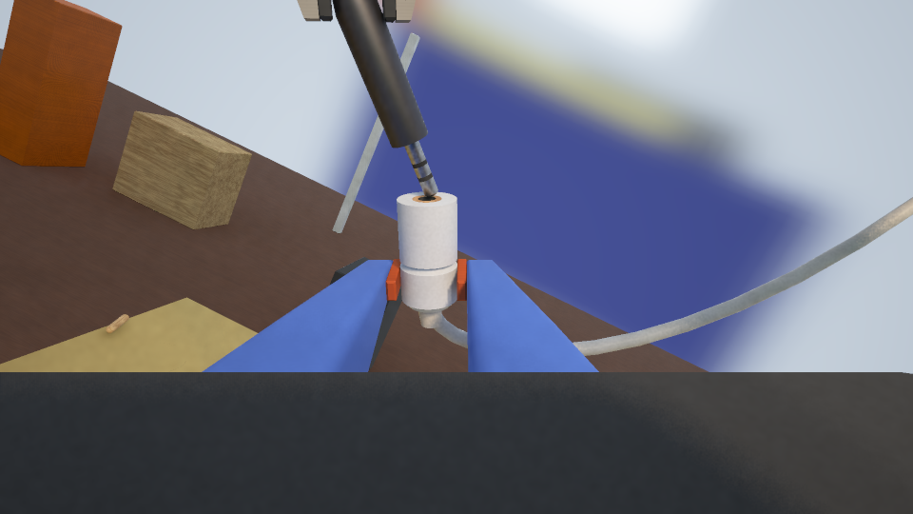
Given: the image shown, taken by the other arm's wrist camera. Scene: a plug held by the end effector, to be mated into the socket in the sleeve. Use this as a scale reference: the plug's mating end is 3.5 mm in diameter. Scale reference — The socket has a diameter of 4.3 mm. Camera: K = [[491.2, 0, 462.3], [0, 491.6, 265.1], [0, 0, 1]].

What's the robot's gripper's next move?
Tilt the plug's back end 20° right and 7° away from the camera, pivoting on its tip. Shift the plug 1 mm left and 2 mm toward the camera. Then push it straight in.
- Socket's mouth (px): (427, 198)
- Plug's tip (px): (432, 194)
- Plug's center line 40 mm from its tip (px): (360, 17)
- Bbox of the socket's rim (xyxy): [417, 196, 436, 201]
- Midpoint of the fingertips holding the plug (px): (358, 20)
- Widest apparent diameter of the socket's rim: 18 px
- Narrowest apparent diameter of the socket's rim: 5 px
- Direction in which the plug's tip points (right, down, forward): [0.33, 0.81, 0.48]
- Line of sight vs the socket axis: 76°
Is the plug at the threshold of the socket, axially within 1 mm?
Yes
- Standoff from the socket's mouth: 1 mm
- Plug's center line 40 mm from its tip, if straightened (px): (427, 5)
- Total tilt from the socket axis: 21°
